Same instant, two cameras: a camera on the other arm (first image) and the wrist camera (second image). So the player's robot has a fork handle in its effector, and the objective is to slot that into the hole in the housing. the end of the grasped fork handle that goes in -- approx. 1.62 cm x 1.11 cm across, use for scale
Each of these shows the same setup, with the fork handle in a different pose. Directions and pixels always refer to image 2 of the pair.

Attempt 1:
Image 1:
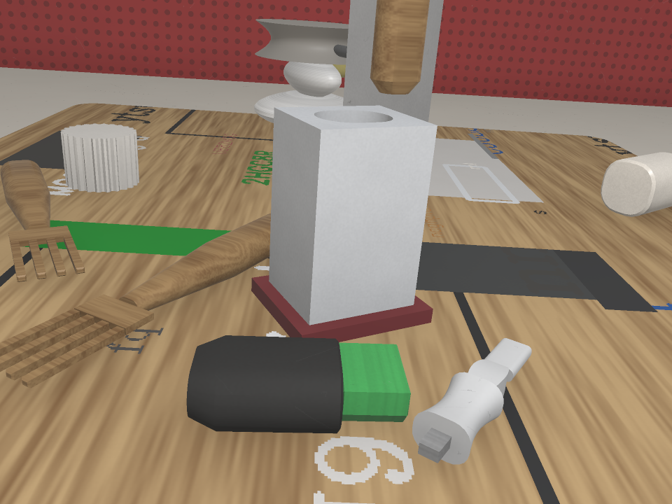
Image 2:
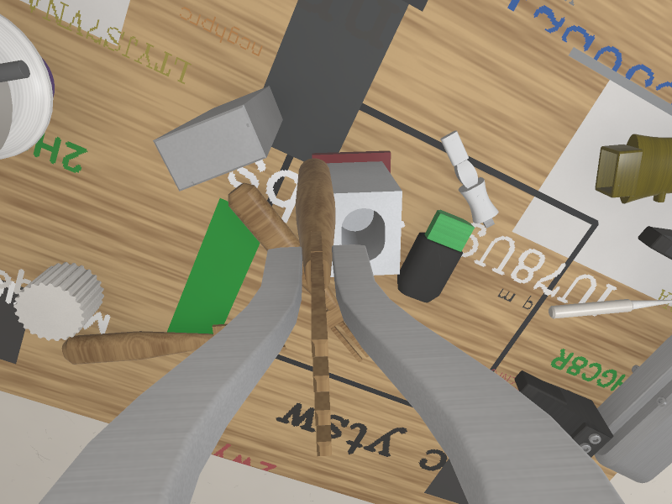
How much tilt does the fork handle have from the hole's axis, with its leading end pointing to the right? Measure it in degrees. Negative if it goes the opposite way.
0
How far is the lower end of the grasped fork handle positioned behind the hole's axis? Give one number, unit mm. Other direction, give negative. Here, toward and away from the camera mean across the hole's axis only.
-26.5
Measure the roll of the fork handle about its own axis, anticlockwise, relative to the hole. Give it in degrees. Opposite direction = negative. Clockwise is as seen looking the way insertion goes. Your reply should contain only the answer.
0
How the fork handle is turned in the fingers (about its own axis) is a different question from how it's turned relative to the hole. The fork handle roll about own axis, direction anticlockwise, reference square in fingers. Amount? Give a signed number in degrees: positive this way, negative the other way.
0

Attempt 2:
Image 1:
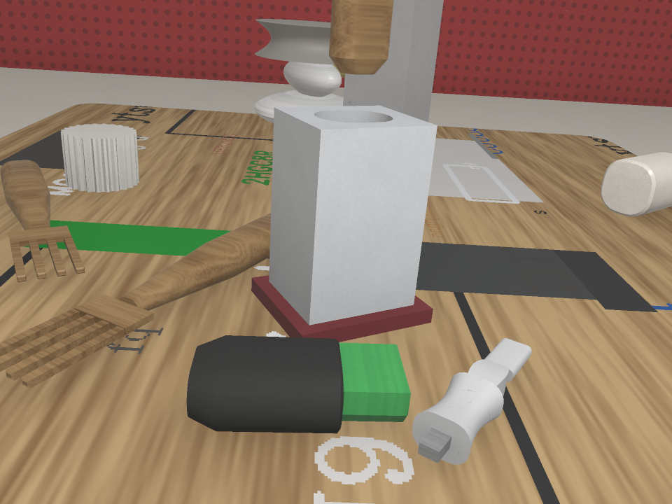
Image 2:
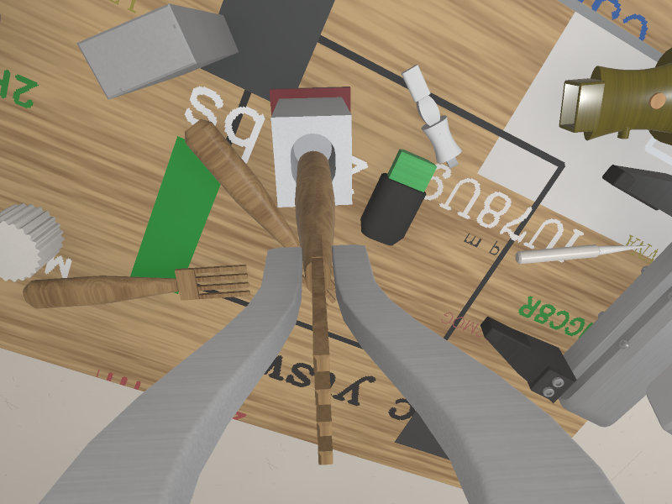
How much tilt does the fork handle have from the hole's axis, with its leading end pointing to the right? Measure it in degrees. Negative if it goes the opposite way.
0
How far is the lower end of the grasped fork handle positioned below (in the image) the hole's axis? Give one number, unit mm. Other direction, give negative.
0.0
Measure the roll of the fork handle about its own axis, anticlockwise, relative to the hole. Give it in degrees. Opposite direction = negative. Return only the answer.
0
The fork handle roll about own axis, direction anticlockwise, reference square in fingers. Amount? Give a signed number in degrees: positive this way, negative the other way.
0

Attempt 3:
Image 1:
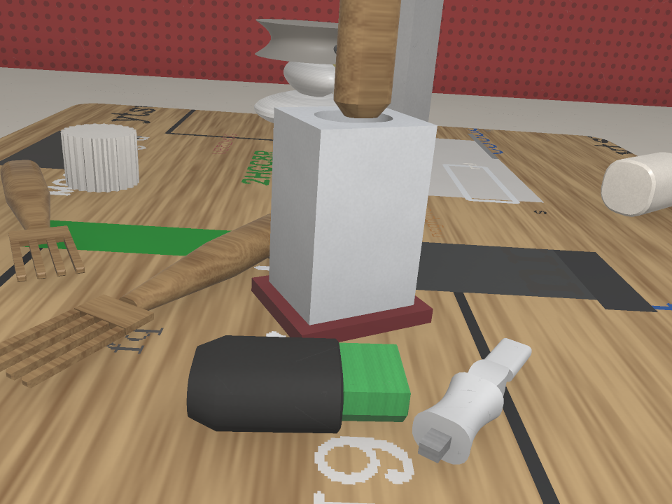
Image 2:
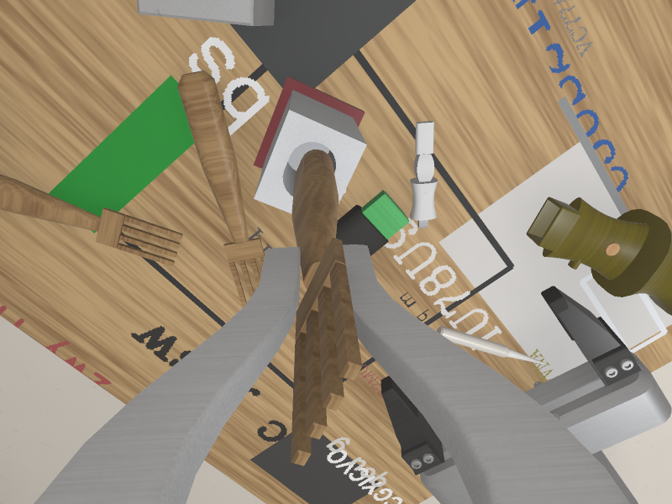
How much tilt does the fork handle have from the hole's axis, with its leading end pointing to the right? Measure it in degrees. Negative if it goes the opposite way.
0
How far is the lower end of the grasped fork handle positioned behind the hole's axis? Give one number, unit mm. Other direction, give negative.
-1.3
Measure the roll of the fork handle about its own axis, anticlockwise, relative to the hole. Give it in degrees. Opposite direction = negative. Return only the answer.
0
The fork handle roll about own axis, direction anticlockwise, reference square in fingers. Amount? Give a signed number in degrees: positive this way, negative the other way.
-26

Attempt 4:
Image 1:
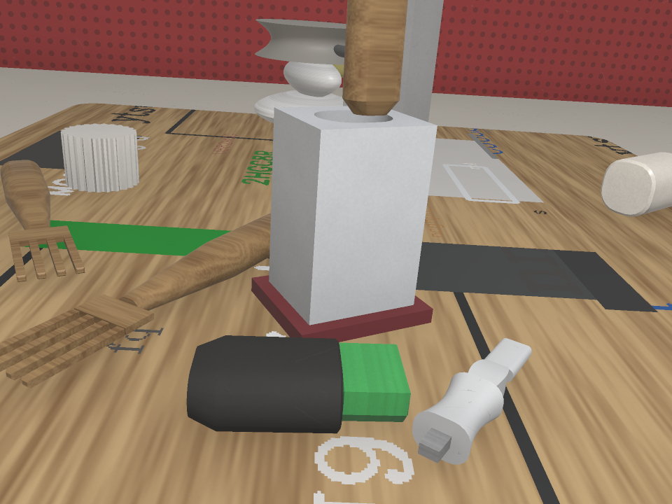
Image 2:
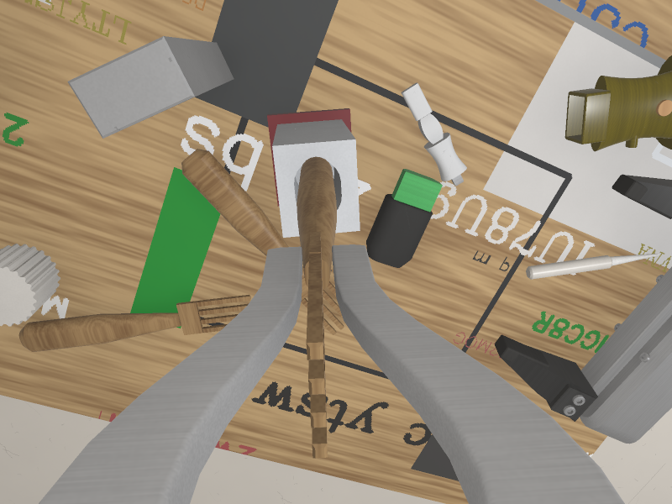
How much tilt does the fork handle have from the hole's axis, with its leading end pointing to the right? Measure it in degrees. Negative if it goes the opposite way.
2
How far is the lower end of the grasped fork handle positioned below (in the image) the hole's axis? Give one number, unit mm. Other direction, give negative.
-5.1
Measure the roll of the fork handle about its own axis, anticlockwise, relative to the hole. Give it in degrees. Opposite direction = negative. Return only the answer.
-2
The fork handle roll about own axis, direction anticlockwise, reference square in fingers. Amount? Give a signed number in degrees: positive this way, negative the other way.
0

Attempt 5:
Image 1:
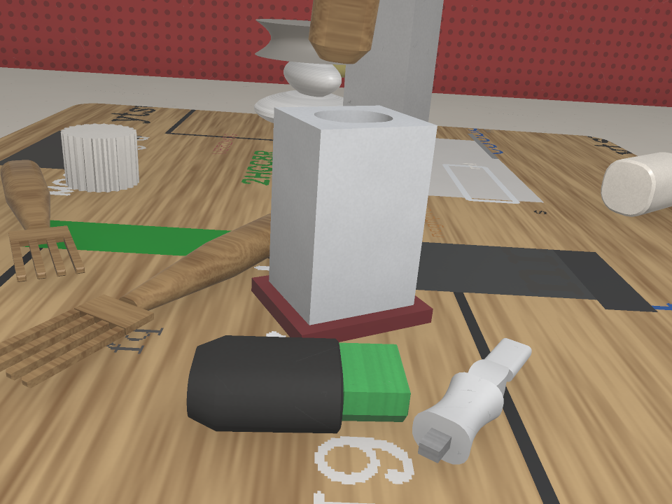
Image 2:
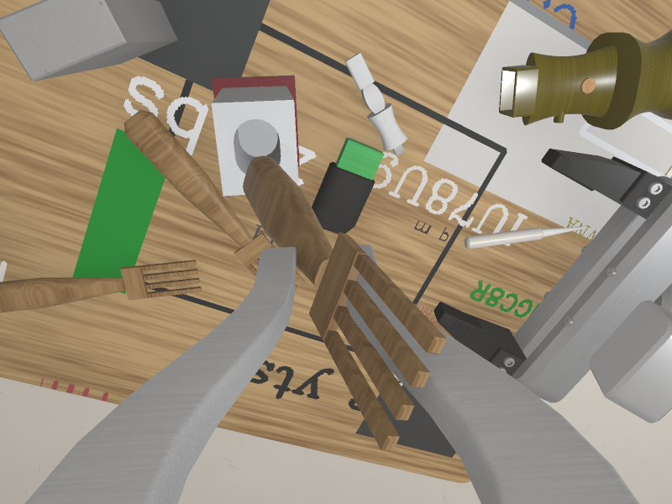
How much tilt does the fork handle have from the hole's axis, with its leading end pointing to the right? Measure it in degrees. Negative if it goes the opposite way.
-10
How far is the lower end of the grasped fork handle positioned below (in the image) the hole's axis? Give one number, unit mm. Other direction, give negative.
6.2
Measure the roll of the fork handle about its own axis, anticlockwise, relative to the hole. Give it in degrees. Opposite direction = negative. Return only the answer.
-22
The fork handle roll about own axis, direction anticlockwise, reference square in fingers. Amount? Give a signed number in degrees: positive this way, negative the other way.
-22
